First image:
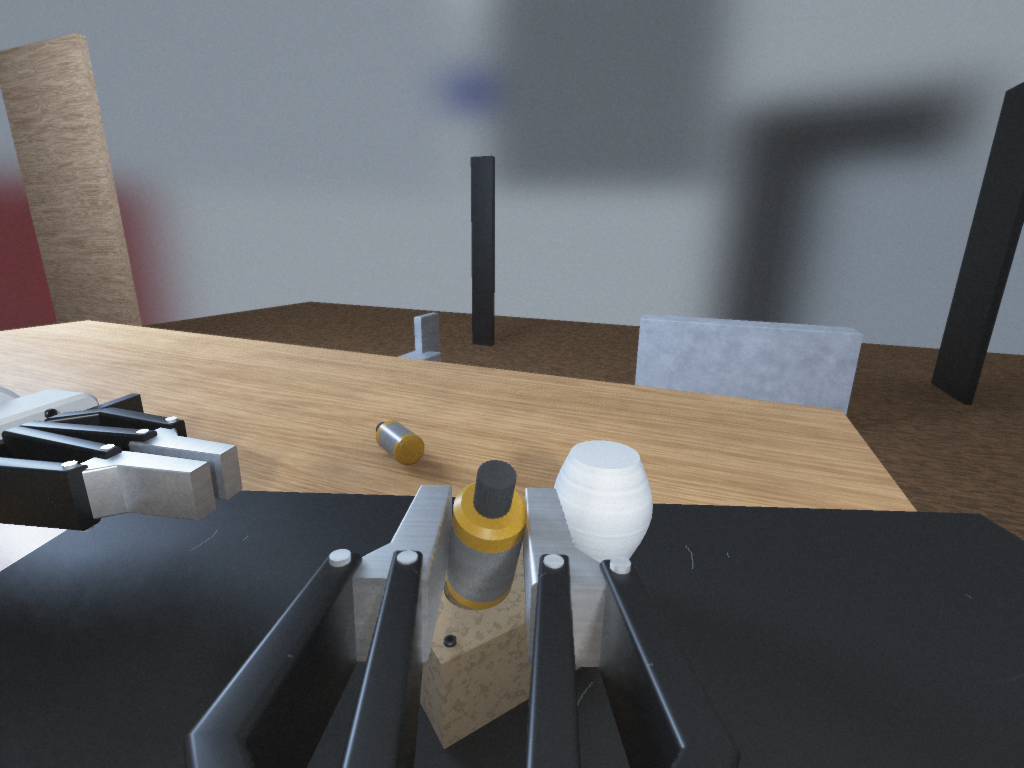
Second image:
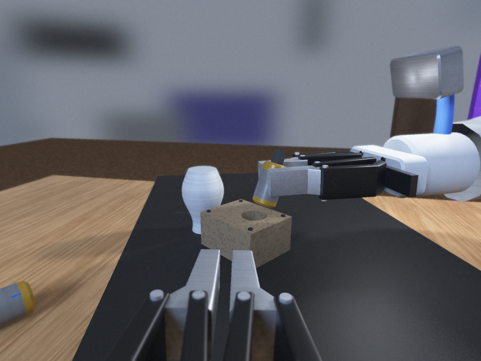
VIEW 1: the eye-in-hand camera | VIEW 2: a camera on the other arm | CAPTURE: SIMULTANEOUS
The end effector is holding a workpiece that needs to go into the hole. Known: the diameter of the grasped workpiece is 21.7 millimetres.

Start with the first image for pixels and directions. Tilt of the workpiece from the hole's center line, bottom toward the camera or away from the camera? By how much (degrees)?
19 deg away
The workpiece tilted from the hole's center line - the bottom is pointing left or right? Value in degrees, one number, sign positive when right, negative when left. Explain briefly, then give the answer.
Bottom at (479, 580)
50 mm back along its center line: (497, 474)
If it were straight, that would be at (478, 440)
The difference has a component of 17.4 px right
At about 3.49 px/mm, that's 17.4 / 3.49 = 5.0 mm
Its top leans asin(5.0 / 50) = 6° that way, so its bottom points left
Answer: -6
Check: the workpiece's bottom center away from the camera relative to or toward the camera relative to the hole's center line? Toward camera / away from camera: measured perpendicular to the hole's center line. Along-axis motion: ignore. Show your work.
The first image: bottom at (479, 580), hole at (476, 586)
The second image: bottom at (263, 204), hole at (254, 215)
Let g be the gap along the axis, d the offset away from the first image's camera, and s the offset to the right in the first image
s ≈ 0.9 mm
In the first image it looks 1.7 mm out along the axis: 0.78 g + 0.63 d = 1.7
In the second image it looks 8.1 mm across the axis (right is positive): -0.95 d - 0.3 s = 8.1
Solving: g = 9.3 mm, d = -8.8 mm
Answer: Toward
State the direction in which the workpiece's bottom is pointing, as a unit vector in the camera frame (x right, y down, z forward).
[-0.13, 0.82, 0.56]
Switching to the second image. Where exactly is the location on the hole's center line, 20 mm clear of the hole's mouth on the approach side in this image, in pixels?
(254, 194)
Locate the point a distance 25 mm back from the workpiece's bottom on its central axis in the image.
(271, 177)
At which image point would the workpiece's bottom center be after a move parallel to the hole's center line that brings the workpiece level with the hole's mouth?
(263, 214)
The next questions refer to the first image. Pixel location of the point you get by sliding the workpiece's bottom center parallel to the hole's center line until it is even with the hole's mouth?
(479, 604)
